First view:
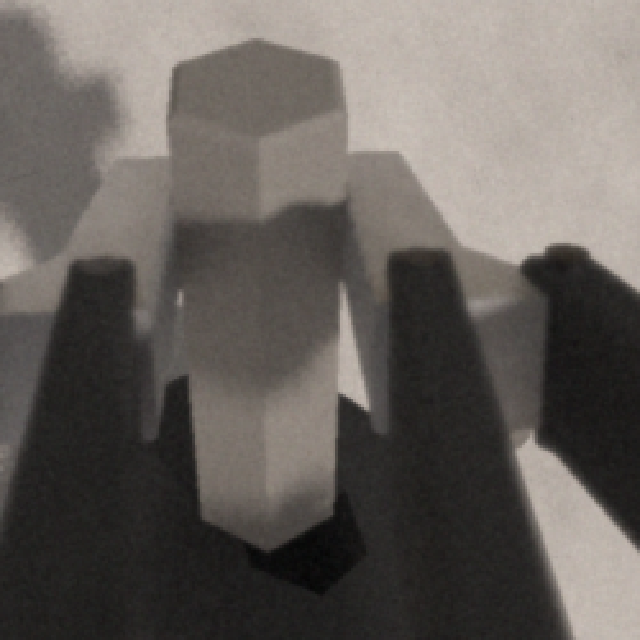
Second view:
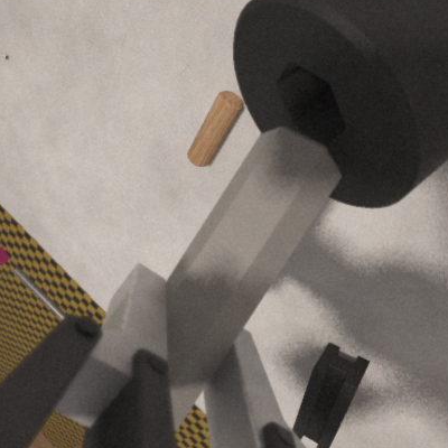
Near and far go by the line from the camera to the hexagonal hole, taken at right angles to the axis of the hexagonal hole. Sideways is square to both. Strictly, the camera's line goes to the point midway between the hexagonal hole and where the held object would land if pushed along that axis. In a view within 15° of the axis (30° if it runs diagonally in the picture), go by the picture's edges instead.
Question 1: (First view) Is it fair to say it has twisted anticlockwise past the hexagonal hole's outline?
No

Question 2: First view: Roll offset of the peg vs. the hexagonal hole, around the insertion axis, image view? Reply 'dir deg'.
cw 14

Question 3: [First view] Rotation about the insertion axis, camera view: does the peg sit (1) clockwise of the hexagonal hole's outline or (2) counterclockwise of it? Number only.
1

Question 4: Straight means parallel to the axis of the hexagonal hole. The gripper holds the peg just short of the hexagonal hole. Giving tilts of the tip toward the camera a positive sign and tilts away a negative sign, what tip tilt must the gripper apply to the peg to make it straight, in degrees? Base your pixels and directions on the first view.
+8°

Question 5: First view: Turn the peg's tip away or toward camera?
toward

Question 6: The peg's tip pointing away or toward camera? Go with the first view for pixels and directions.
away

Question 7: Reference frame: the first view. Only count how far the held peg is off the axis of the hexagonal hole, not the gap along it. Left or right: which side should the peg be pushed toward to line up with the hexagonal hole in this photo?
right

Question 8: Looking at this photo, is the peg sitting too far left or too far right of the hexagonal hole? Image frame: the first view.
It's sitting too far left.

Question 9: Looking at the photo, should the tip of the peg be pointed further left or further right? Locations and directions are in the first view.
It should be pointed further left.

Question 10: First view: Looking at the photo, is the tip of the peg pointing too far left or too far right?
It's pointing too far right.

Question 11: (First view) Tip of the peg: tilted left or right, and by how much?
Right by 16°
